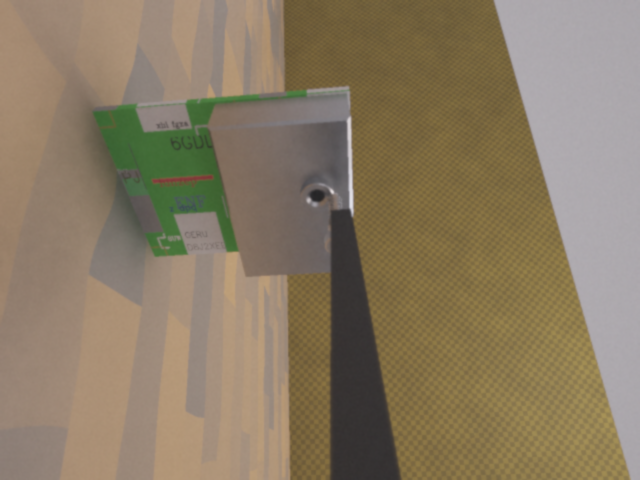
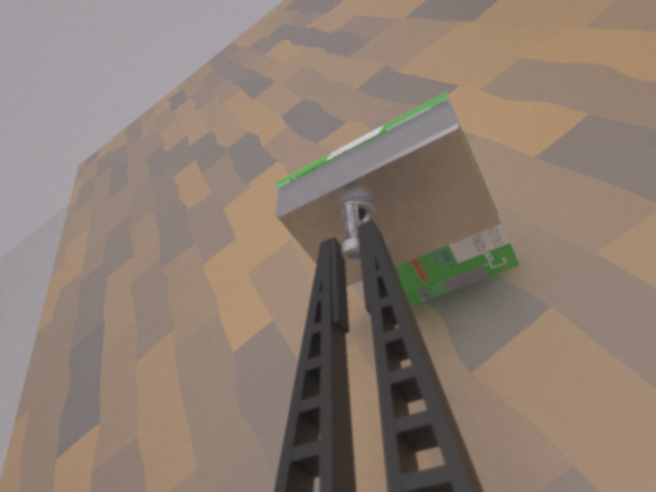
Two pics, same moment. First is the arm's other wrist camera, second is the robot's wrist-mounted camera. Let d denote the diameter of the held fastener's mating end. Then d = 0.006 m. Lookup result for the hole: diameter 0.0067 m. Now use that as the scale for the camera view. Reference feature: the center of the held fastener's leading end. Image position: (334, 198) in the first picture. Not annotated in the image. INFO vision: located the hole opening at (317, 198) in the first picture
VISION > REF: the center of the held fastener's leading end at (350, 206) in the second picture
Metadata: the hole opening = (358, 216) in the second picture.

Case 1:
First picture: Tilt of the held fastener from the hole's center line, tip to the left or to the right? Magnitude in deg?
0.0°
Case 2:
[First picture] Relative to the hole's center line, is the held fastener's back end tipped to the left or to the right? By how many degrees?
0.0°
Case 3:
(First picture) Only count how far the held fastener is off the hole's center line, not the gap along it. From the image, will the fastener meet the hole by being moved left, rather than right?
Yes
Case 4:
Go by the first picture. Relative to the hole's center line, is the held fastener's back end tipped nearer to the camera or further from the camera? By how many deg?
0.0°
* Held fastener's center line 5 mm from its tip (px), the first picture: (334, 205)
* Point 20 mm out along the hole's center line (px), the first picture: (317, 227)
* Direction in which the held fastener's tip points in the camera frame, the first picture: [0.00, -0.67, 0.74]
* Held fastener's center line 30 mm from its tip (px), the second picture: (354, 255)
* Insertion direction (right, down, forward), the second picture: [0.00, -0.67, 0.74]
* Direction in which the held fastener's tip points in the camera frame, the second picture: [0.00, -0.67, 0.74]
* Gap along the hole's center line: 1.5 mm
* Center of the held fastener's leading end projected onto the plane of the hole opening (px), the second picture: (350, 204)
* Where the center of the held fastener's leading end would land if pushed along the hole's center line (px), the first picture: (334, 196)
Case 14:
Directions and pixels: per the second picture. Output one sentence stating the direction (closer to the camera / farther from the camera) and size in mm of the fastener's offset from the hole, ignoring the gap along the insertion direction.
The fastener is 6.5 mm closer to the camera.
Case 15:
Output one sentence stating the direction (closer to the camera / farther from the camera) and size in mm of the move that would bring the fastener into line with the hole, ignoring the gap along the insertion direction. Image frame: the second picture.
Move it 6.5 mm farther from the camera.
